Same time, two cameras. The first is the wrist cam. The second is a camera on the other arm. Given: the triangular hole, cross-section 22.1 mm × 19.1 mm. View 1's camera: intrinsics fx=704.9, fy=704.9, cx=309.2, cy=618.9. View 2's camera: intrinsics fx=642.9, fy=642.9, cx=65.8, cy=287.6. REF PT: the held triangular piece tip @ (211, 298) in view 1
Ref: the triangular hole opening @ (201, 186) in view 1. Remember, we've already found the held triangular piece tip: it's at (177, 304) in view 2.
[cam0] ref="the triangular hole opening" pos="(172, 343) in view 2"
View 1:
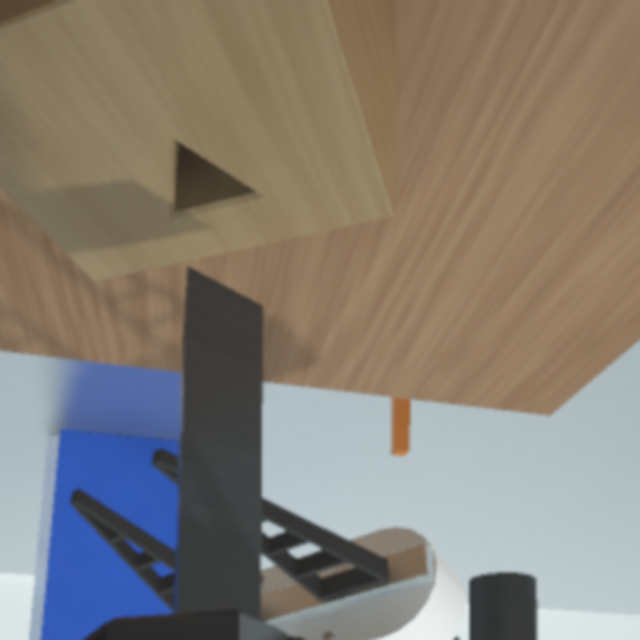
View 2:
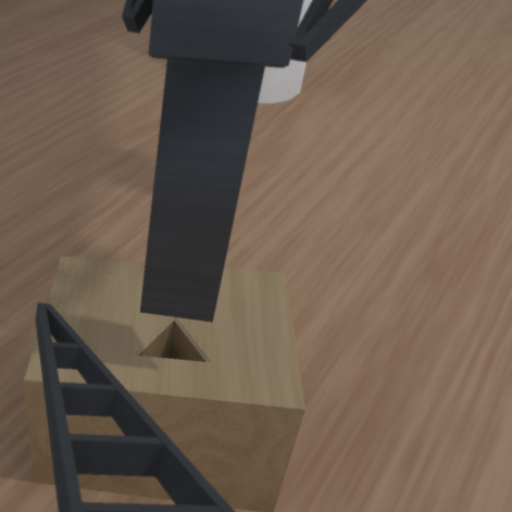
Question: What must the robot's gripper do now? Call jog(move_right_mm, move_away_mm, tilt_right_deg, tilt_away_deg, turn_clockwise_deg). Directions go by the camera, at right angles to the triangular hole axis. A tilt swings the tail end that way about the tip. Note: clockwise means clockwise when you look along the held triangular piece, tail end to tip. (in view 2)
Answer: jog(-0.2, 7.6, -2, 0, -2)
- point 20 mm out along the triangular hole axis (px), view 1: (197, 265)
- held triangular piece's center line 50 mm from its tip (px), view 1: (206, 501)
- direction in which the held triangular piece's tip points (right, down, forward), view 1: [-0.01, -0.98, 0.18]
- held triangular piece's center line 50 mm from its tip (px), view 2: (200, 153)
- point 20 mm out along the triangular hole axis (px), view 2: (177, 297)
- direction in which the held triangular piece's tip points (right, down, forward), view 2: [-0.01, 0.78, 0.63]
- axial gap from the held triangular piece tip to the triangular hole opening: 23.5 mm
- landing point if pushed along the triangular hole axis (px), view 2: (171, 359)
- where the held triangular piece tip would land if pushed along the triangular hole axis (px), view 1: (216, 209)
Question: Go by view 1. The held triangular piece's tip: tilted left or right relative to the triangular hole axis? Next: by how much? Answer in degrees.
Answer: left, 2 deg
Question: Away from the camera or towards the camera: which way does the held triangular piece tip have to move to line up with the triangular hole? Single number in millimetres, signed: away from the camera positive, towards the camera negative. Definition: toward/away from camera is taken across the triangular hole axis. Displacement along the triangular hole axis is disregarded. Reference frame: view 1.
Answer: -6.6
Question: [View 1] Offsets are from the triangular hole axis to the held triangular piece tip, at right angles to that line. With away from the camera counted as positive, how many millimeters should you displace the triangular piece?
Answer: -6.6 mm
